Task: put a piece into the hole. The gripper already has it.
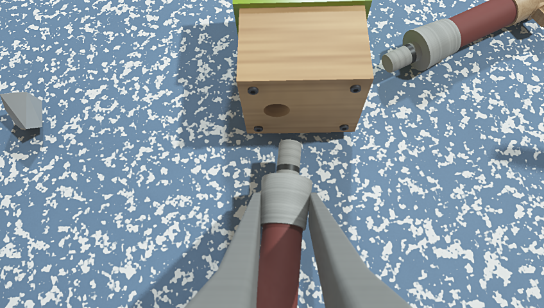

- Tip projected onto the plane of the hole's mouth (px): [289, 120]

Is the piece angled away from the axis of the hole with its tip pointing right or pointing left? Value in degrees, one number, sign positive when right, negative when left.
6

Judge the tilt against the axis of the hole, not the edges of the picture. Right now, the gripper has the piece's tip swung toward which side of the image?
Right
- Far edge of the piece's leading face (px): [290, 147]
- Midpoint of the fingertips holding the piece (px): [284, 208]
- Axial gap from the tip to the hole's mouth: 10.9 mm

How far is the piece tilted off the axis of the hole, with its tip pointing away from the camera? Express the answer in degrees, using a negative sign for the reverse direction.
-2
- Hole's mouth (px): [276, 110]

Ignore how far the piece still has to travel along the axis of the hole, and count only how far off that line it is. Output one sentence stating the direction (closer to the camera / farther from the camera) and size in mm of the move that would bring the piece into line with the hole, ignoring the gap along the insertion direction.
Move it 8.7 mm closer to the camera.

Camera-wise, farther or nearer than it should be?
Farther
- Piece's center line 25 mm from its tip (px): [285, 202]
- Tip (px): [290, 143]

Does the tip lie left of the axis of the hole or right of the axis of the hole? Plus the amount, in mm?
5.4 mm right

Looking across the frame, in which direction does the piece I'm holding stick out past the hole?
To the right.
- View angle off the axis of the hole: 60°

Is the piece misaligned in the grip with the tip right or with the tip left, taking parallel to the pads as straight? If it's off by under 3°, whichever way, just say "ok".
Right
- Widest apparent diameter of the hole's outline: 26 px
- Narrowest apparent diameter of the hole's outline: 13 px
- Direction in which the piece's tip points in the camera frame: [0.10, -0.93, 0.36]
